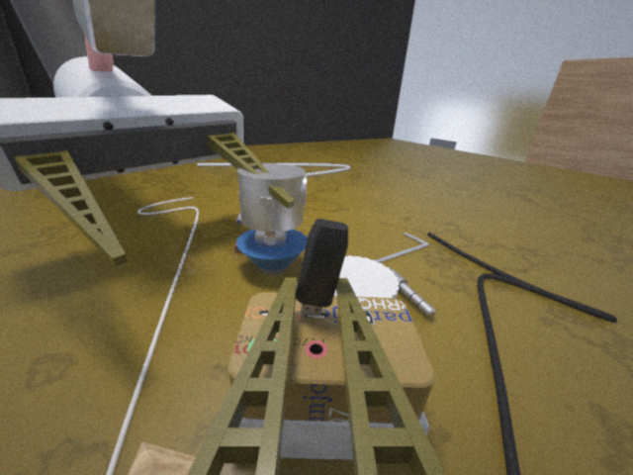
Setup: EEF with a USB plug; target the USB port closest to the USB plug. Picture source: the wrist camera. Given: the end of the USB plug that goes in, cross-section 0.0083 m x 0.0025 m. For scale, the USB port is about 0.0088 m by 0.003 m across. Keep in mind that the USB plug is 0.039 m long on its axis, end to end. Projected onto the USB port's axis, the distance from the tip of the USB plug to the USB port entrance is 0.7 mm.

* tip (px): (310, 313)
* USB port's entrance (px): (316, 314)
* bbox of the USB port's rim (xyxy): [305, 311, 327, 317]
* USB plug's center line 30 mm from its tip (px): (326, 247)
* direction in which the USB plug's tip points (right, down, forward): [-0.19, 0.88, 0.44]
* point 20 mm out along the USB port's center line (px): (319, 272)
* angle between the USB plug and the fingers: 90°
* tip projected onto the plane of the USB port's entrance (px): (310, 314)
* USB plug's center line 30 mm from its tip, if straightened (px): (314, 245)

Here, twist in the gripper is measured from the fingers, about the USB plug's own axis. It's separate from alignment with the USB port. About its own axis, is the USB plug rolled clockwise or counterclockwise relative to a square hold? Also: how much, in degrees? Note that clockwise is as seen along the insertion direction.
0°

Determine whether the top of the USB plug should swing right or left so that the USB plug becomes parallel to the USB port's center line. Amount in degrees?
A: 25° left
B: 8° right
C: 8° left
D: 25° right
C

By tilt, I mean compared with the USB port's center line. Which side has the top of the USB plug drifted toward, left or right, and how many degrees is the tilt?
Right, 8°

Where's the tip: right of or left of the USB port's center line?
left

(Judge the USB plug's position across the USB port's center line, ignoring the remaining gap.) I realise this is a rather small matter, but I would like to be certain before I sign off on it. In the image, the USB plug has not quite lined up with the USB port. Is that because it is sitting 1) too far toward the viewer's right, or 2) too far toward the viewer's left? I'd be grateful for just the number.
2

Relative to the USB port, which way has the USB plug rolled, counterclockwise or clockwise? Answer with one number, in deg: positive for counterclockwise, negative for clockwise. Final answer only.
0
